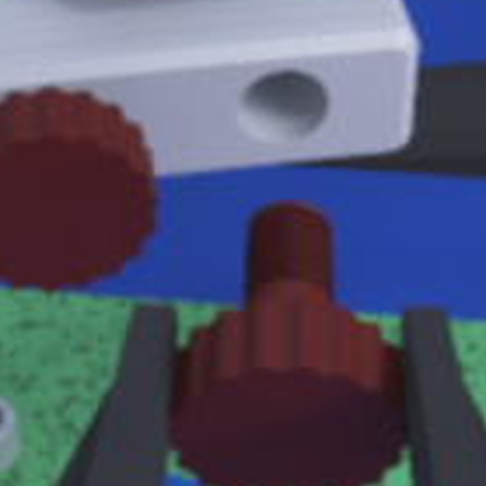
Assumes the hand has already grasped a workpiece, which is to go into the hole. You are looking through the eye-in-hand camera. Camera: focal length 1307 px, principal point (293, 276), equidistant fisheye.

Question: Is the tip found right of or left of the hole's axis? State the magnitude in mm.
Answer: 3.1 mm left

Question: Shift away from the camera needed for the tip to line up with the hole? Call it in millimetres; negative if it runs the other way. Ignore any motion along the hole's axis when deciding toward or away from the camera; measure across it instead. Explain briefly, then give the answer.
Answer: Tip at (289, 229), hole at (283, 107)
Gap along the axis ≈ 19.3 mm
Pushed straight in, it lands at (268, 137)
Its miss has a component of 25.1 px farther from the camera
Scale that way ≈ 5.24 px/mm
Offset = 25.1 / 5.24 = 4.8 mm
So: -4.8

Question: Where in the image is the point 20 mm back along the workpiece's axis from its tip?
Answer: (288, 343)

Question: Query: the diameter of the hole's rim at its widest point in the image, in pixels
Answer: 94

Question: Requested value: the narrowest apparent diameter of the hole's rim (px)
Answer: 71

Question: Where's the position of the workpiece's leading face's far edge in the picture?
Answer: (296, 257)

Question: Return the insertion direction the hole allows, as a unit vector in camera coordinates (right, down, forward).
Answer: [-0.16, -0.72, 0.68]

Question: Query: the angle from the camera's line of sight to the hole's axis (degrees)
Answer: 40
